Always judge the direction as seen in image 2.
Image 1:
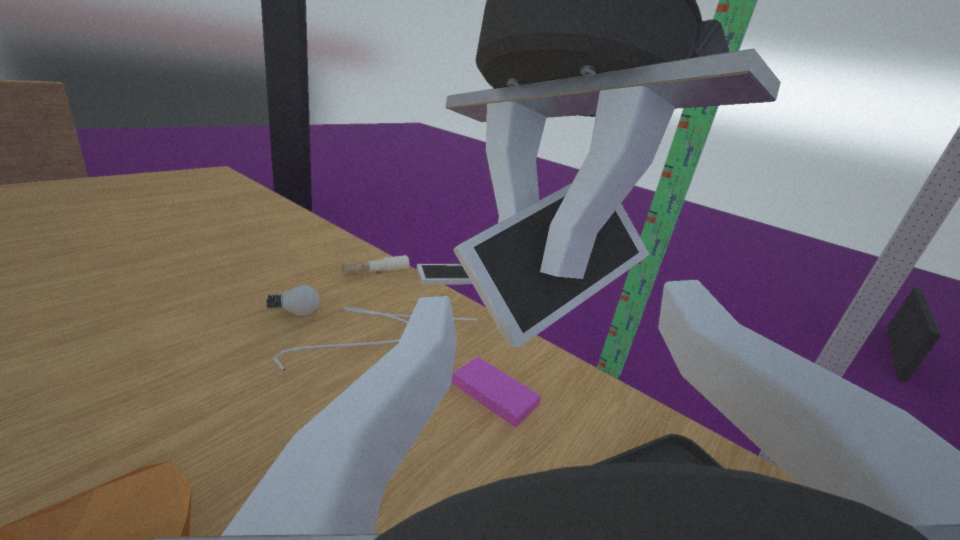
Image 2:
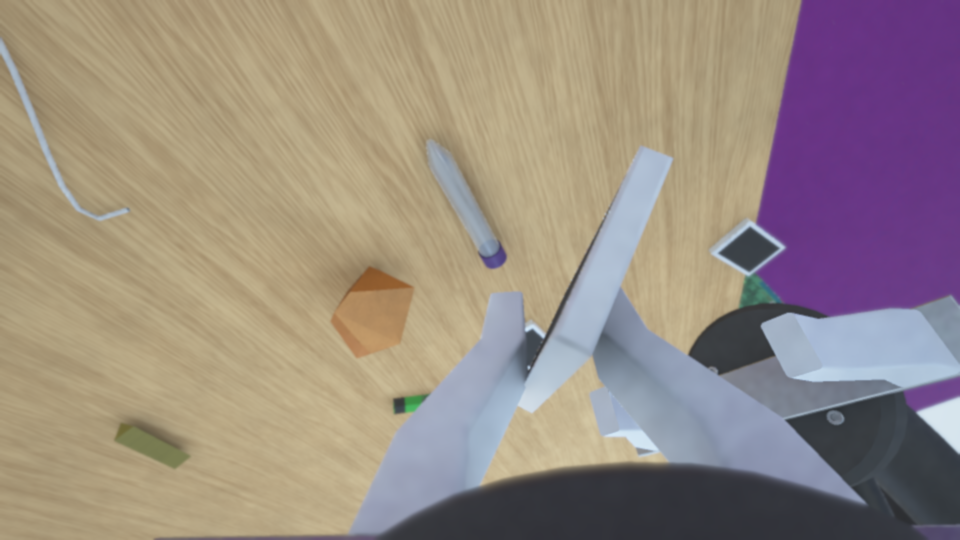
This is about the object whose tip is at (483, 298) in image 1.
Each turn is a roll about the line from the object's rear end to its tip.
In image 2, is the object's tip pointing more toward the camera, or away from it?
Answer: away

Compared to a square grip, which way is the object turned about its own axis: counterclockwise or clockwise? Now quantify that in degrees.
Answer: 29° clockwise

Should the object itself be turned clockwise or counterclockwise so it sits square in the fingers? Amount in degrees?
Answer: 29° counterclockwise
